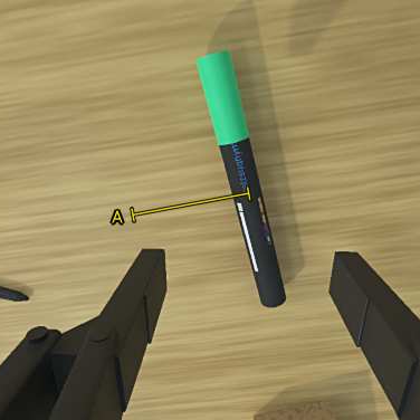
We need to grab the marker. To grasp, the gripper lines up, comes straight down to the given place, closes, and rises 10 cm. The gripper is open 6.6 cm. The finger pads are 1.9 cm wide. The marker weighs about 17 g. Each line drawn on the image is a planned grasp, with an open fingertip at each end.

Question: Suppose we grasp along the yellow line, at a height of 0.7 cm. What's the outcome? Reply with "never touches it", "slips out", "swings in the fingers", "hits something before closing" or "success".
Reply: hits something before closing
